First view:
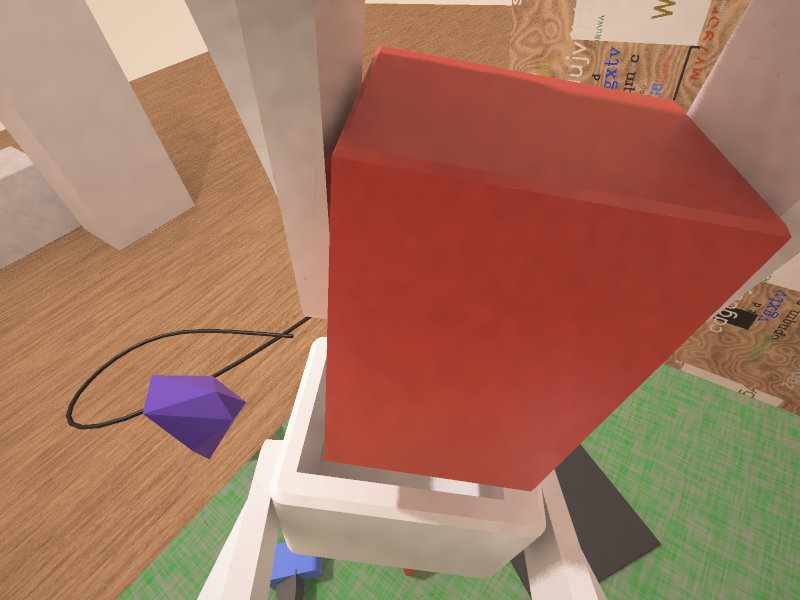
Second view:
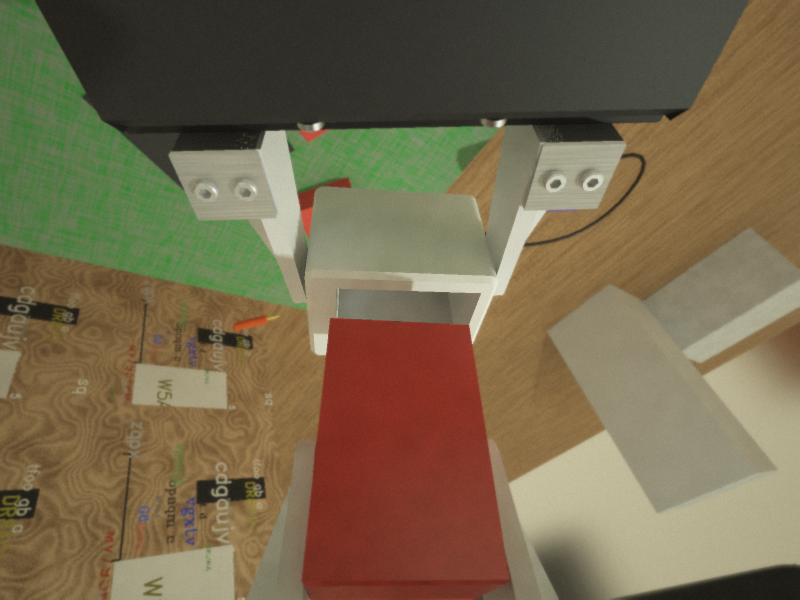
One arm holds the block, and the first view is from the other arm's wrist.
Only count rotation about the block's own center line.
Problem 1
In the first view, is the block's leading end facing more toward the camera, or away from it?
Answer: Away
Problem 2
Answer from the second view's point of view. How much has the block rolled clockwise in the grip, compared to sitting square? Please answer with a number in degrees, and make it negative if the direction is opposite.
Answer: 0
